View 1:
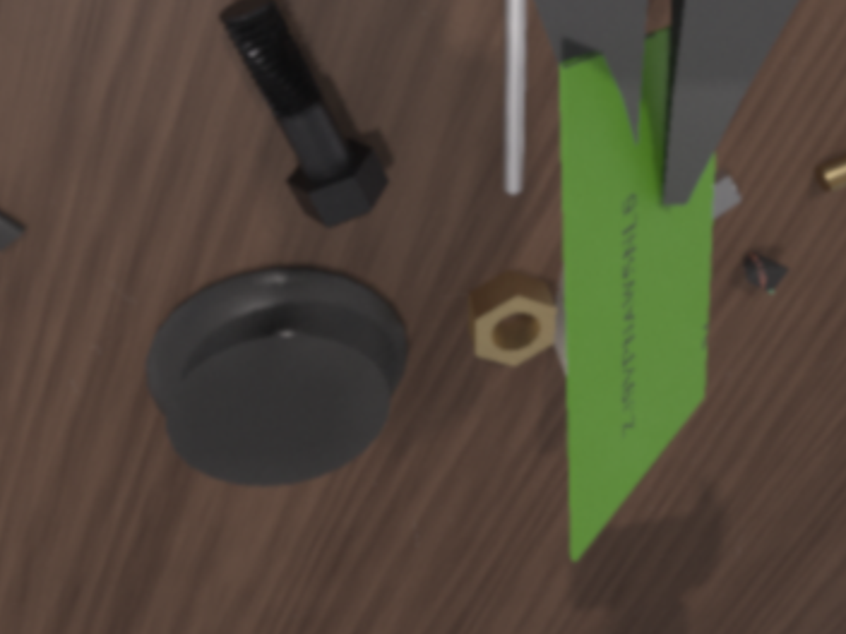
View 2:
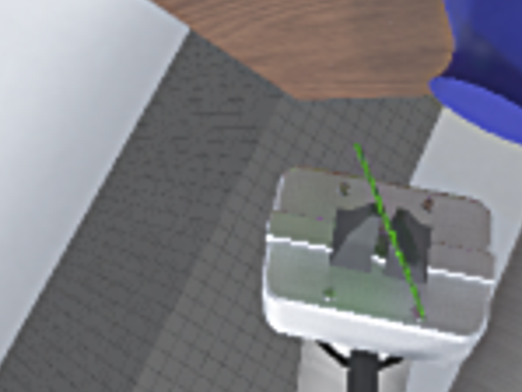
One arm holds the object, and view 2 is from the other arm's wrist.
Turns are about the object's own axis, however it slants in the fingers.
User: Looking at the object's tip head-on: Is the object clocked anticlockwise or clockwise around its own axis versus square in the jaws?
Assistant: Anticlockwise

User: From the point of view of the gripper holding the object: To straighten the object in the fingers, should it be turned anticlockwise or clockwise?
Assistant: Anticlockwise

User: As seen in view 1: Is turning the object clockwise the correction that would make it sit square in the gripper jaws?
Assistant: No

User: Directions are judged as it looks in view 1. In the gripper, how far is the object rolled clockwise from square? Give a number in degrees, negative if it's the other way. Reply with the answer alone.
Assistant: 31
